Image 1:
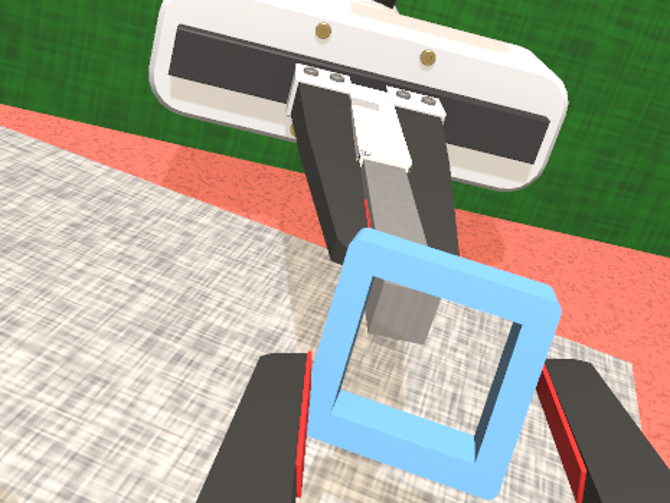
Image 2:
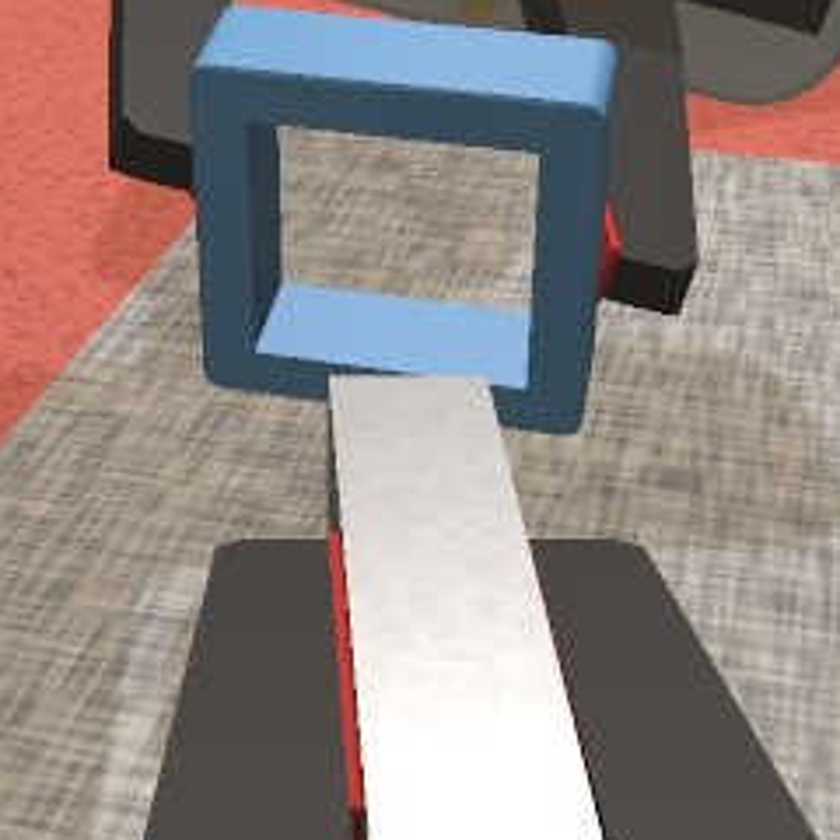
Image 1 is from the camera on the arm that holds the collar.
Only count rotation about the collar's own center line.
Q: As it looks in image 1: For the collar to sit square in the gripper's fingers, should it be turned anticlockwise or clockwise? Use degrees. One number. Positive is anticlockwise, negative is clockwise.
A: +15
